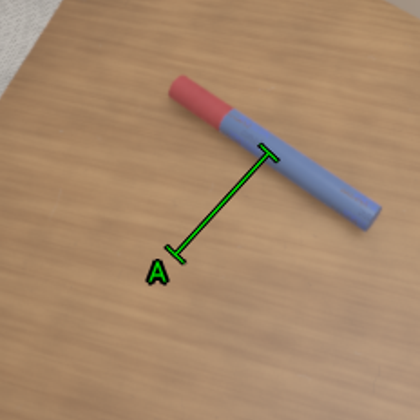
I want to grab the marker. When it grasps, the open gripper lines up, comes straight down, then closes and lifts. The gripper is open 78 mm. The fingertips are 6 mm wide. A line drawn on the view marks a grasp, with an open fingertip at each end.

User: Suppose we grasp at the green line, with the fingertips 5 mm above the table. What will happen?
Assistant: A finger hits the marker on the way in.
